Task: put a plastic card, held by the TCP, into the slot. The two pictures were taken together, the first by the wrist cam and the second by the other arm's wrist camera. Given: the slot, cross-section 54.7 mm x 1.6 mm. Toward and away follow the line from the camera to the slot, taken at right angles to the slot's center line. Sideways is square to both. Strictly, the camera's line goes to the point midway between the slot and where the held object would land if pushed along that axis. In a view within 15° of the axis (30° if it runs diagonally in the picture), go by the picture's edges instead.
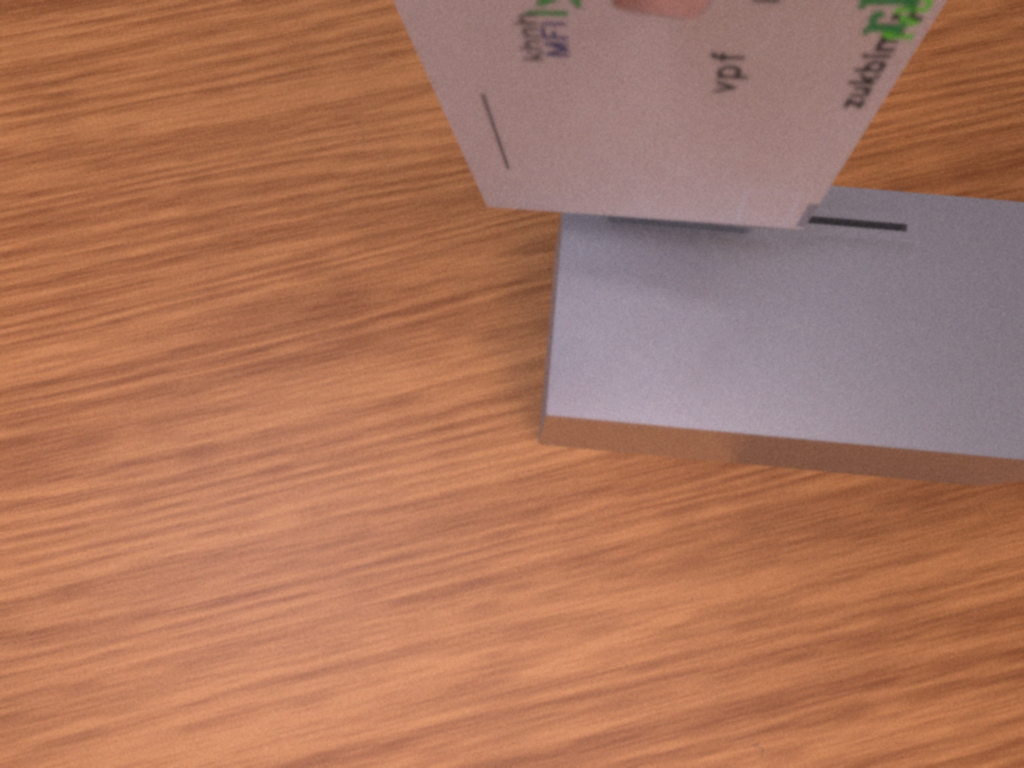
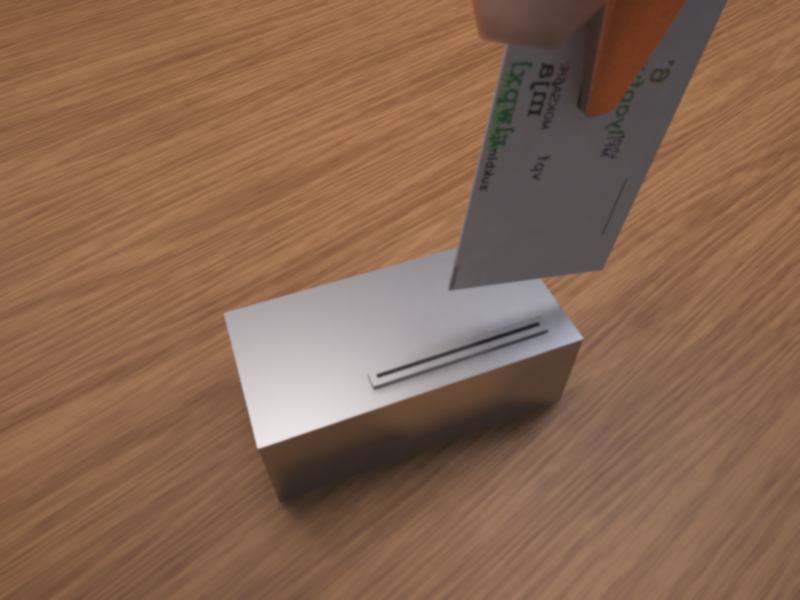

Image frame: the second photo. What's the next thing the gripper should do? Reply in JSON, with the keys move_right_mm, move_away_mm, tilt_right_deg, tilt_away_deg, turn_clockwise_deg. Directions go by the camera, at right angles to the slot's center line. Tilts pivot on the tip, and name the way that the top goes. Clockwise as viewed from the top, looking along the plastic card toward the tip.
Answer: {"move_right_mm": -16.3, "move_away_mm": -21.9, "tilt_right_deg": -6, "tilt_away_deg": -8, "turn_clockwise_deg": -3}
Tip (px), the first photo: (638, 215)
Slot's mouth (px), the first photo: (763, 215)
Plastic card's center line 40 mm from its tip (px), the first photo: (645, 71)
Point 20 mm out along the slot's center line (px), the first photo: (807, 158)
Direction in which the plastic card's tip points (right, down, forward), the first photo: [0.16, 0.18, 0.97]
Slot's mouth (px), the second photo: (460, 349)
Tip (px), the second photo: (528, 279)
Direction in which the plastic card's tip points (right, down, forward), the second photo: [-0.12, 0.72, 0.68]
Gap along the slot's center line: 12.3 mm
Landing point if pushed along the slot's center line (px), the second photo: (522, 305)
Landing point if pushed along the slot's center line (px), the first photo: (627, 245)
